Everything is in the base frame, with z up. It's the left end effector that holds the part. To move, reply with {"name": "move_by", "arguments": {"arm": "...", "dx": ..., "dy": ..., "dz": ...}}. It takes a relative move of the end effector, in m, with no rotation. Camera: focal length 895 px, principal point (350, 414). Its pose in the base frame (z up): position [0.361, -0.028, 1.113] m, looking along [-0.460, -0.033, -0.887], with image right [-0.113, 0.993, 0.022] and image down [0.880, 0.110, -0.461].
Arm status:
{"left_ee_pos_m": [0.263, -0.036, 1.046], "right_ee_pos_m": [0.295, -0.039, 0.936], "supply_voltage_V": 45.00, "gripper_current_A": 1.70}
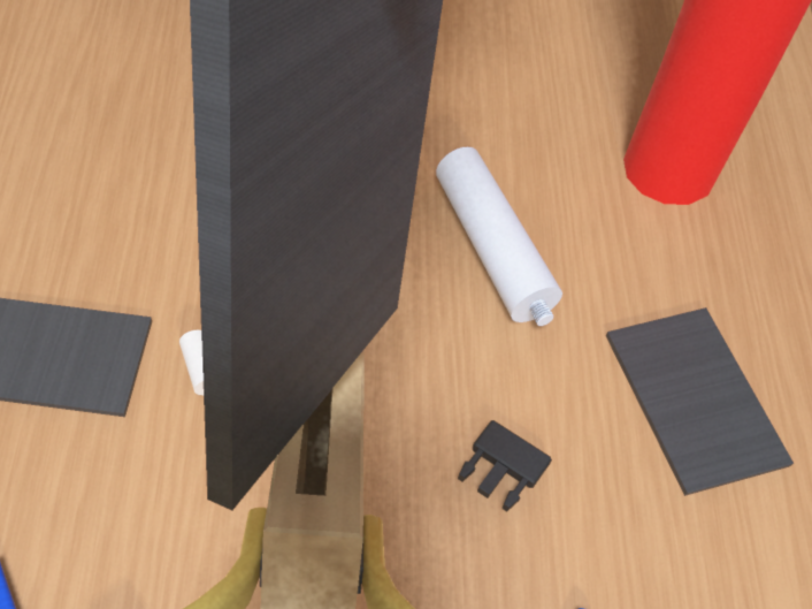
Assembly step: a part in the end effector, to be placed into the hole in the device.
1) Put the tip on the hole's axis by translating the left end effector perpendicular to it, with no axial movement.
{"name": "move_by", "arguments": {"arm": "left", "dx": -0.007, "dy": 0.000, "dz": -0.004}}
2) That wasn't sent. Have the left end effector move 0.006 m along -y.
{"name": "move_by", "arguments": {"arm": "left", "dx": 0.000, "dy": -0.006, "dz": 0.000}}
